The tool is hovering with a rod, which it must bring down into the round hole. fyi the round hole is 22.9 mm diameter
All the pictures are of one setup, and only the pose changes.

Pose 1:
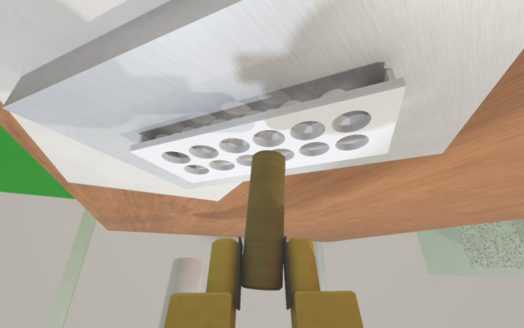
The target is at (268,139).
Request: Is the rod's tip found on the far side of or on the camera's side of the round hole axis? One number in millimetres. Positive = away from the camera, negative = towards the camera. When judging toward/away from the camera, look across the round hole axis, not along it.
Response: -19.0
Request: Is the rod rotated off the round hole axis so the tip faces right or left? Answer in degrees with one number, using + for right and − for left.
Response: +4
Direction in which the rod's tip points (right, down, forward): [0.07, -0.90, 0.42]

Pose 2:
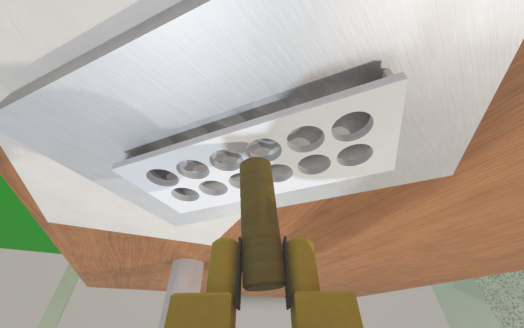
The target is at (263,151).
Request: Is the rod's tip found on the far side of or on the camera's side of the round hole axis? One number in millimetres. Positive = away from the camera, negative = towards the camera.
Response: +0.3
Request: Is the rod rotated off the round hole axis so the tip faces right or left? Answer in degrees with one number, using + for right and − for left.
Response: -4
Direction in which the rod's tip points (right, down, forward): [-0.08, -0.80, 0.59]

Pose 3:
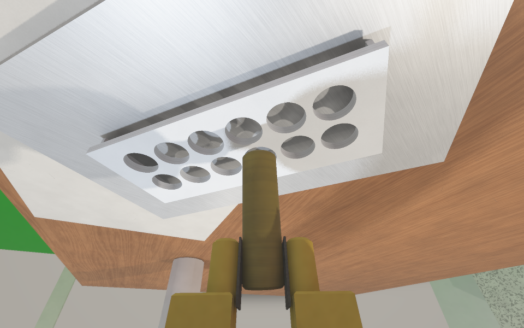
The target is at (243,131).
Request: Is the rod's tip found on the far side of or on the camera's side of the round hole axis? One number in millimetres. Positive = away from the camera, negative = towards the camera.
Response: +2.5
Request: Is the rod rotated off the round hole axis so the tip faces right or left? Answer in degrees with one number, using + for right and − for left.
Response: -2
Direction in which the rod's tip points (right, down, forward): [-0.04, -0.91, 0.42]

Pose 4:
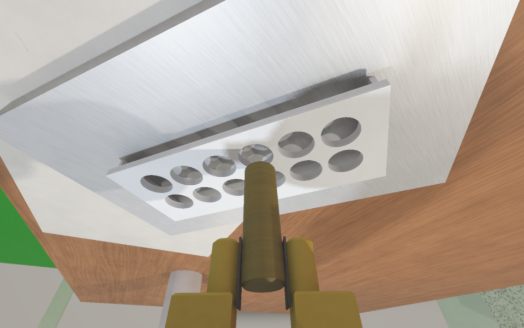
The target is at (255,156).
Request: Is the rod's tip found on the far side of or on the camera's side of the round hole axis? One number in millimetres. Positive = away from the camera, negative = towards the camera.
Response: +1.7
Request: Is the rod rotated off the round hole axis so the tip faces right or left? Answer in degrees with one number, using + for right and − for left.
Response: -1
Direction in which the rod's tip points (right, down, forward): [-0.03, -0.73, 0.68]

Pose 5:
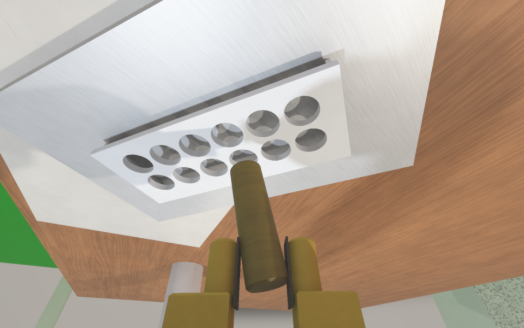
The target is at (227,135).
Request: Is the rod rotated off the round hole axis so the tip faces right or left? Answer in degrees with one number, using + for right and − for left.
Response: -11
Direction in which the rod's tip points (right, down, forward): [-0.20, -0.75, 0.63]

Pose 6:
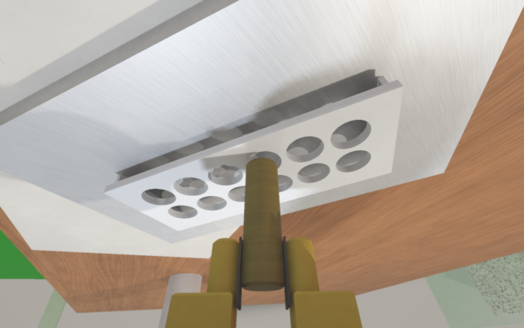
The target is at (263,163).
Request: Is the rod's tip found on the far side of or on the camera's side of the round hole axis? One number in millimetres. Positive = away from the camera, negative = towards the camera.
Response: -2.1
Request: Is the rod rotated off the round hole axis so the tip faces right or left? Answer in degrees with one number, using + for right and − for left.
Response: +5
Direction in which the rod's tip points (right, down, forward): [-0.01, -0.79, 0.61]

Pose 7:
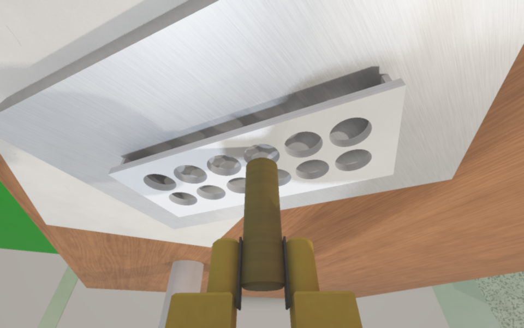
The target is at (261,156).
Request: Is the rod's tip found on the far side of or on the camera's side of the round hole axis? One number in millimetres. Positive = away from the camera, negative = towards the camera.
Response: 0.0
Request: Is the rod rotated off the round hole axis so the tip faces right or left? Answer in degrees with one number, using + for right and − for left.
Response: 0
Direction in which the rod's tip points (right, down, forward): [-0.01, -0.79, 0.61]

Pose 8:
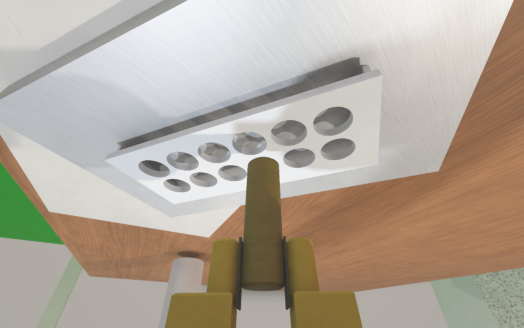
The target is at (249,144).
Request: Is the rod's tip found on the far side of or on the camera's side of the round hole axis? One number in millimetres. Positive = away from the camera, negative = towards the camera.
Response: -1.6
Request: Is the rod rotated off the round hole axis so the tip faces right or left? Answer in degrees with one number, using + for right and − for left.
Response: 0
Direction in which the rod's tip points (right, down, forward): [0.01, -0.80, 0.60]
